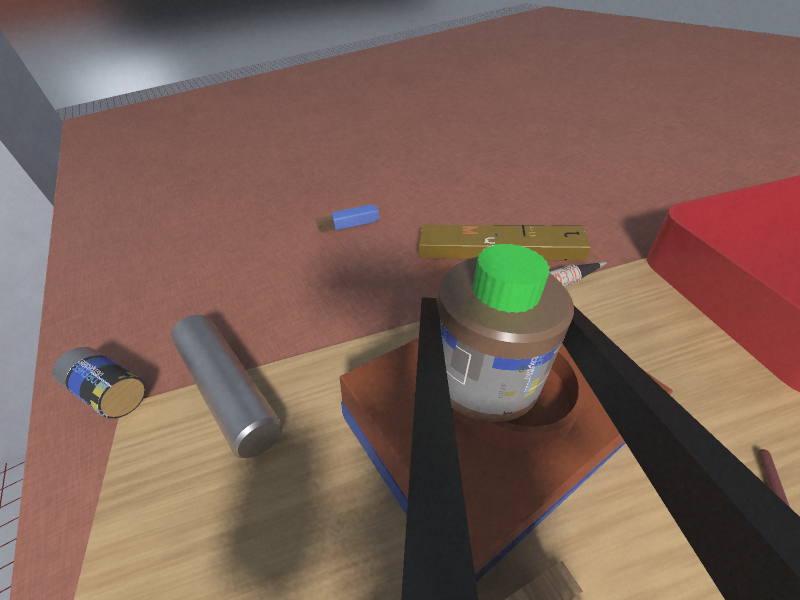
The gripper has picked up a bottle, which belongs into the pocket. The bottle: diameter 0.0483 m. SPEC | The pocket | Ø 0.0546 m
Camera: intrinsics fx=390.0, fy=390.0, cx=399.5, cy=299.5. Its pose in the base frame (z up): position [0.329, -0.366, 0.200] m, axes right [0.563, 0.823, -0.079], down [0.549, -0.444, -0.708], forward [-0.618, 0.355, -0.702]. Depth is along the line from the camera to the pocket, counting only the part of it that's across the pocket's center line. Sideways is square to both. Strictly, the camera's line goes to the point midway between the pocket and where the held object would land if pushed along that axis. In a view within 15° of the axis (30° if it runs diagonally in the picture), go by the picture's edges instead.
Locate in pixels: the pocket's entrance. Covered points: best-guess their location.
[516, 372]

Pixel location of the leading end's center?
[483, 376]

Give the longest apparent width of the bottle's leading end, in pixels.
103

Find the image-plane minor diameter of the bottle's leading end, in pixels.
77

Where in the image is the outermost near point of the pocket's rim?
[503, 420]

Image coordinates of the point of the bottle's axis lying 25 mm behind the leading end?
[493, 337]

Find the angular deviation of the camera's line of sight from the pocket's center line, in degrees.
42

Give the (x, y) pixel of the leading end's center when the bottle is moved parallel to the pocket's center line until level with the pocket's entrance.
[482, 379]

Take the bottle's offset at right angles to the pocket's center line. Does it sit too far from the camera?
No.

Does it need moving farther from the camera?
Yes.

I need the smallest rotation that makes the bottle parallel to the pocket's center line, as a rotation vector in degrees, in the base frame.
[0, 0, 0]

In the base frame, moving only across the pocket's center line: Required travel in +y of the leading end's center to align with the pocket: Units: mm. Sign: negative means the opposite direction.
15

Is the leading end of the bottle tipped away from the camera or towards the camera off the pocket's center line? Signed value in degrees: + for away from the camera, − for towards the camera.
0

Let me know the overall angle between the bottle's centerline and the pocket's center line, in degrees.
0
